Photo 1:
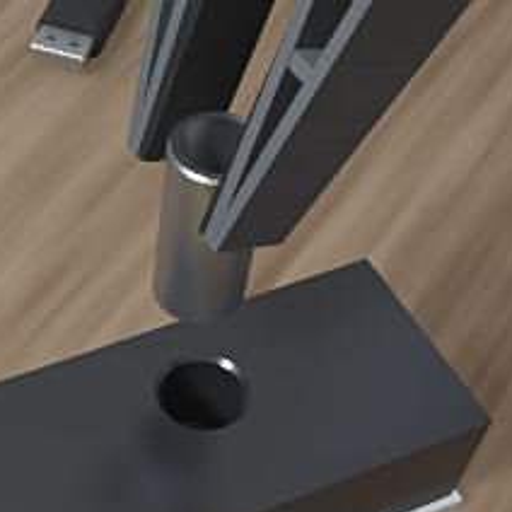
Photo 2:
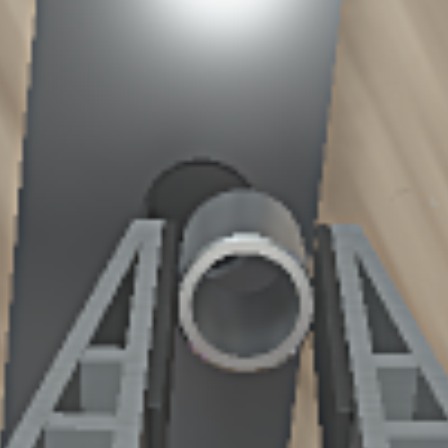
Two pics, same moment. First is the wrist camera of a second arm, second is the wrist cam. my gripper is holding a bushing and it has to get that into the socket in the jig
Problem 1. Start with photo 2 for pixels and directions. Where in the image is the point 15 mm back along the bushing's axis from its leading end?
[243, 276]
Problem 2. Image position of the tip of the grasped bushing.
[242, 249]
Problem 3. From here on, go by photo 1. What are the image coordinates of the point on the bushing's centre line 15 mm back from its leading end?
[209, 217]
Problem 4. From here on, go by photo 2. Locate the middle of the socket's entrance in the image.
[201, 219]
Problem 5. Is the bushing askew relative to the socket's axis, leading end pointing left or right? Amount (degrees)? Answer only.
0°
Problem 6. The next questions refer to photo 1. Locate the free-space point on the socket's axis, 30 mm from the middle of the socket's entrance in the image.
[226, 268]
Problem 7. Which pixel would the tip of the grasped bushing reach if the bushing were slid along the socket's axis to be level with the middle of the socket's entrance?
[185, 370]
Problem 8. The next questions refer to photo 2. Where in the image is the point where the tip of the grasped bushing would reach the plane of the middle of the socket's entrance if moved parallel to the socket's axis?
[240, 217]
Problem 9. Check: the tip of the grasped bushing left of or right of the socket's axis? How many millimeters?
6 mm right
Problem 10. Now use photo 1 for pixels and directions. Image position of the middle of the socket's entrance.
[203, 391]
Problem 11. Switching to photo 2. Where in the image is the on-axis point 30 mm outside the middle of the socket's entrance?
[197, 267]
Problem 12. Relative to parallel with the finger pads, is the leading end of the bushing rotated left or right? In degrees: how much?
0°
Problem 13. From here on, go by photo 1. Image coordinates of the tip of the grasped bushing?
[198, 288]
